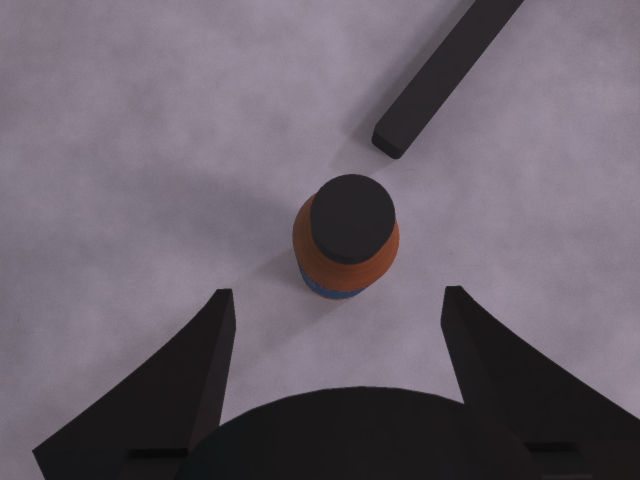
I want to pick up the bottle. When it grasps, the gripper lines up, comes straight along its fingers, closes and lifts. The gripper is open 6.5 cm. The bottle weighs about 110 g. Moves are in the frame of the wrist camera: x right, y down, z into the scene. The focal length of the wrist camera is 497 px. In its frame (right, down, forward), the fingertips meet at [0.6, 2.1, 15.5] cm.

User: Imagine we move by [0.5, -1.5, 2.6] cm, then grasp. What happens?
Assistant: It's held firmly, and lifts cleanly.

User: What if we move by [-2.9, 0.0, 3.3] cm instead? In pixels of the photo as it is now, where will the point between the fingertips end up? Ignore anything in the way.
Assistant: [259, 294]

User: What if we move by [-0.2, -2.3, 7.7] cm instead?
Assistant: [328, 235]
